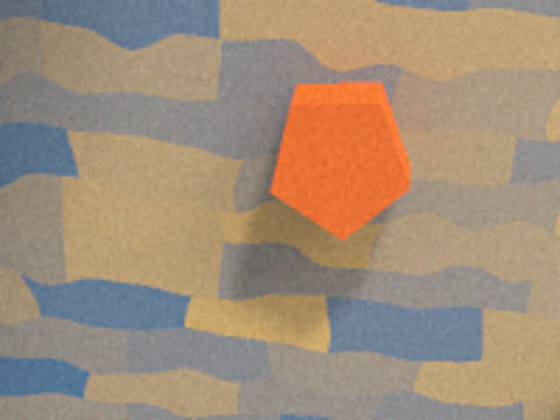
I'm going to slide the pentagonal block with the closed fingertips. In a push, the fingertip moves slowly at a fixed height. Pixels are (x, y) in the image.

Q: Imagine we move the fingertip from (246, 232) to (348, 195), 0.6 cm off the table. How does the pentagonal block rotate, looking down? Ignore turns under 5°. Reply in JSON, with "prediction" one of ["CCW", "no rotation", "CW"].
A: {"prediction": "CCW"}

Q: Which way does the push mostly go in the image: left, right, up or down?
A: right
